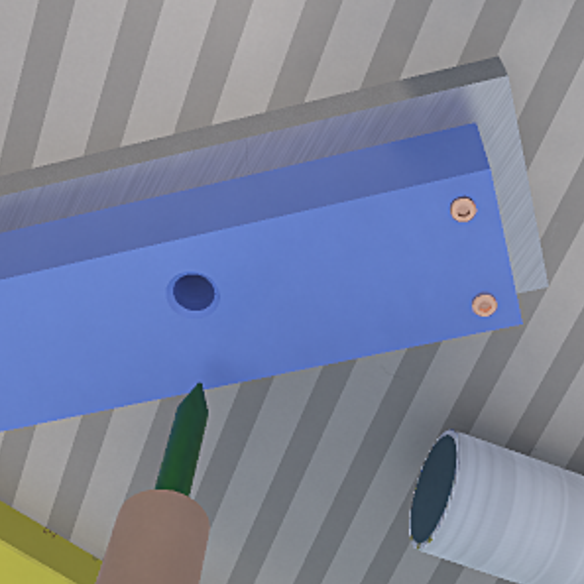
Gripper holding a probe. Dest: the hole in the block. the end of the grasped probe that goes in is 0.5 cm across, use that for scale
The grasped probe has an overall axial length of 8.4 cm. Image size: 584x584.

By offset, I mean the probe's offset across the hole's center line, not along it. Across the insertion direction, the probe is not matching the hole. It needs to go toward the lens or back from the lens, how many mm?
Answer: Toward the lens, 10 mm.
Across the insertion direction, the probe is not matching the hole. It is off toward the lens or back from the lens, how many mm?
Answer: Back from the lens, 10 mm.
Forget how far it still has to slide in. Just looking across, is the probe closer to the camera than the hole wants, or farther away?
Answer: farther away
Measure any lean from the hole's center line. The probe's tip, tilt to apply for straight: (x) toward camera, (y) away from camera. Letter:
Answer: y
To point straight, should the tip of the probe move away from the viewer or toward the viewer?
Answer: away
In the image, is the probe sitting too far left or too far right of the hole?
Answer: Right
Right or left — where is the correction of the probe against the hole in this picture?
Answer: Left
